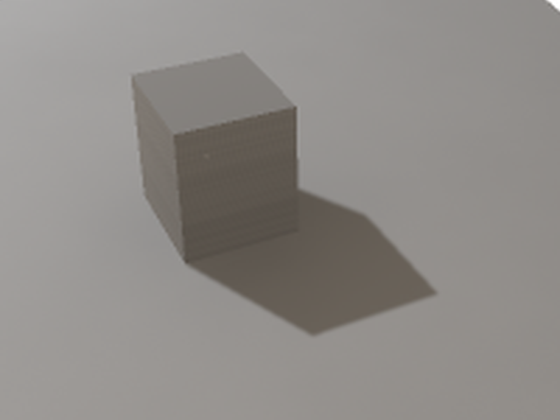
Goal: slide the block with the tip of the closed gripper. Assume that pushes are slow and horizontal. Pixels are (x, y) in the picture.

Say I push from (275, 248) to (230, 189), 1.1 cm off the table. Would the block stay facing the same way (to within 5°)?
Yes
